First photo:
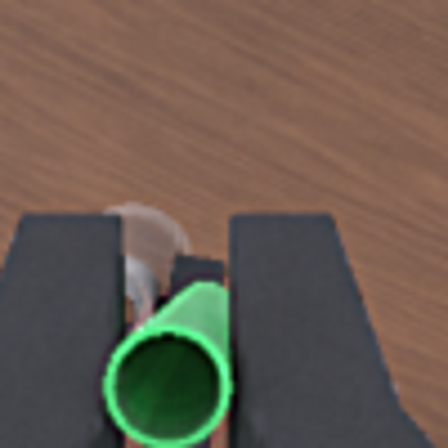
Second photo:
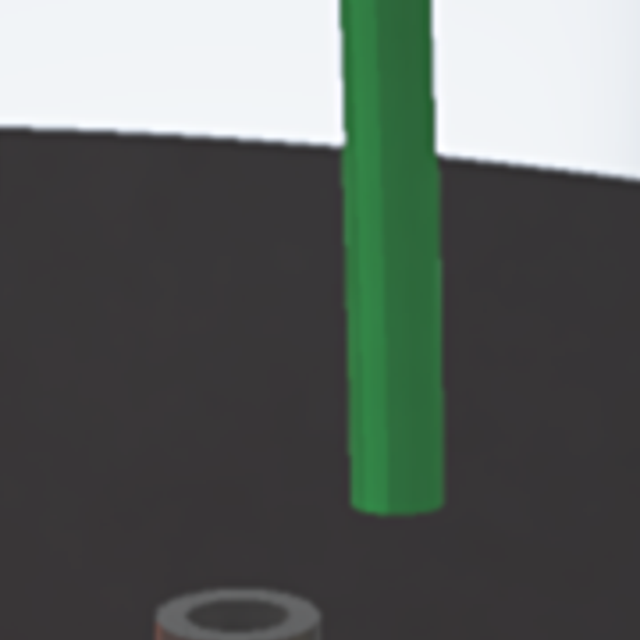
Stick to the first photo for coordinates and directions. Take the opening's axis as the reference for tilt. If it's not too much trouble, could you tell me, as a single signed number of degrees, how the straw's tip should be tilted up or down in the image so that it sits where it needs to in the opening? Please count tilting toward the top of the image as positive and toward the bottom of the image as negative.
+2°
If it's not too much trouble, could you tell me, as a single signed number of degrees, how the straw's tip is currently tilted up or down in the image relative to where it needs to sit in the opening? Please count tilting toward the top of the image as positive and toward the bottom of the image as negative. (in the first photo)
-2°
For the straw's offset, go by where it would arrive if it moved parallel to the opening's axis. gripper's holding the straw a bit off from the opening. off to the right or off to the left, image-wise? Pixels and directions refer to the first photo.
to the right
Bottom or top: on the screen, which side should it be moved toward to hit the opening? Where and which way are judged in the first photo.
bottom
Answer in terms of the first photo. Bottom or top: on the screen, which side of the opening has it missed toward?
top
